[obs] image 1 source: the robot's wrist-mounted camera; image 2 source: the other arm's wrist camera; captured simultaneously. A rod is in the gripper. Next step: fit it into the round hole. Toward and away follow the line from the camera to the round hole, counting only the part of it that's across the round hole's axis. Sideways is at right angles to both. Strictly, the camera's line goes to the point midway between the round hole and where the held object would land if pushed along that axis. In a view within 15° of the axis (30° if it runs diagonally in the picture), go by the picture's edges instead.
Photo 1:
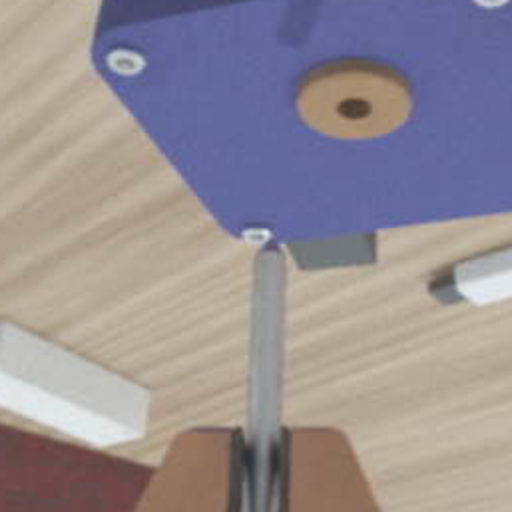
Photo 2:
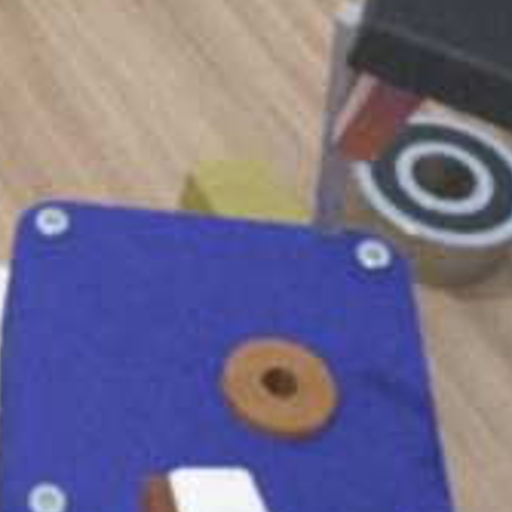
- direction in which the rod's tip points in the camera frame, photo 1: [0.01, -0.87, 0.49]
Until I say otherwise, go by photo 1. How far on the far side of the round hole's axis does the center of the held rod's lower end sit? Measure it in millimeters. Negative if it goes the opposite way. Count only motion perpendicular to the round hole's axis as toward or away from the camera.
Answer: 0.8
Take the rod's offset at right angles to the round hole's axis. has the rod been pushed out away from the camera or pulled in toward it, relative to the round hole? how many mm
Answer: pushed out away from the camera, 0.8 mm
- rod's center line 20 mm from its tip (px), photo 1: (265, 407)
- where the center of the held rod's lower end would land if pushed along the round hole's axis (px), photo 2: (292, 327)
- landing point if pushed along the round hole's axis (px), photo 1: (279, 109)
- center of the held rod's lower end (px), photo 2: (326, 237)
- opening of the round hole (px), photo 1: (354, 108)
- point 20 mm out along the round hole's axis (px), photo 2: (315, 290)
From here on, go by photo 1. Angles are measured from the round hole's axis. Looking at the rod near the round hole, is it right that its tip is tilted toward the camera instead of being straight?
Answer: Yes
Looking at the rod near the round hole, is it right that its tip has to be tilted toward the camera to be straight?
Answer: No
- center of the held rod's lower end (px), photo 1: (271, 238)
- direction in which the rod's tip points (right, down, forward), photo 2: [0.11, 0.74, 0.67]
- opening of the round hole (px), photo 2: (280, 382)
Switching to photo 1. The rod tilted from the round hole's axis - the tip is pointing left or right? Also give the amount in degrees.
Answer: 1° left
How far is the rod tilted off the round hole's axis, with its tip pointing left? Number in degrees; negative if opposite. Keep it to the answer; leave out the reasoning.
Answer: 1
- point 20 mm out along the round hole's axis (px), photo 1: (353, 241)
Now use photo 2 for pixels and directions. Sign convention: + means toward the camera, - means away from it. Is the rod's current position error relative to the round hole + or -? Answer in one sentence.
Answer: The error is -.
